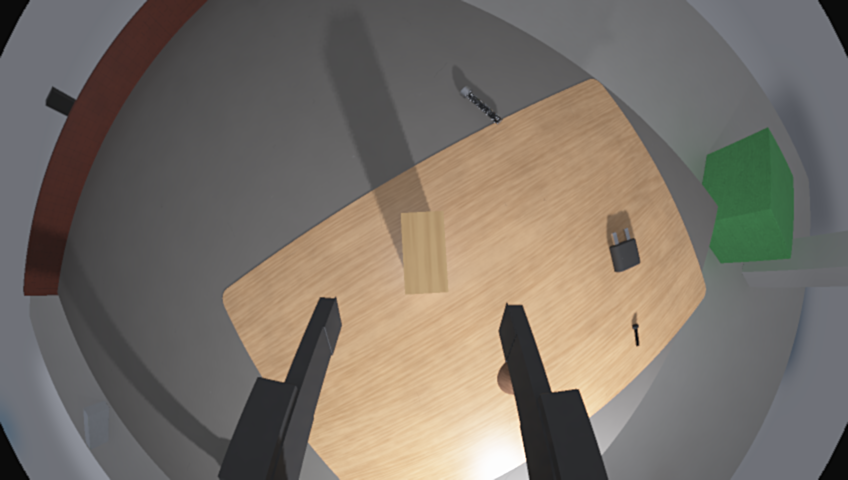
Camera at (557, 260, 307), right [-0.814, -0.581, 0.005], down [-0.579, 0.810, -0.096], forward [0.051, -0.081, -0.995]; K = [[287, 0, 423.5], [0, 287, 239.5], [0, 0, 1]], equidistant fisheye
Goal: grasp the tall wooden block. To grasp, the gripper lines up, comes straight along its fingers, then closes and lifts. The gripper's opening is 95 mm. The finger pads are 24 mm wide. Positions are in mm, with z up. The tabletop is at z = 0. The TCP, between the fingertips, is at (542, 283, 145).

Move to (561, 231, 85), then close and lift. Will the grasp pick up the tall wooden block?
Yes.

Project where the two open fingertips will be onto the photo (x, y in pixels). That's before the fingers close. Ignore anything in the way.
(378, 232) and (498, 236)

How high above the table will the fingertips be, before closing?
85 mm

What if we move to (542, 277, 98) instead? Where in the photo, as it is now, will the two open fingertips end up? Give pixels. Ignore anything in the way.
(361, 295) and (489, 300)

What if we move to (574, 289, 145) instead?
(293, 285) and (451, 294)

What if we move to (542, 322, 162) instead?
(296, 366) and (468, 380)

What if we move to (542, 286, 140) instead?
(338, 314) and (497, 320)

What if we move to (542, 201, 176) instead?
(420, 181) and (596, 195)

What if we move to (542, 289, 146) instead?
(333, 319) and (497, 325)

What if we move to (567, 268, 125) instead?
(331, 265) and (476, 271)

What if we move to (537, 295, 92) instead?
(355, 316) and (480, 321)
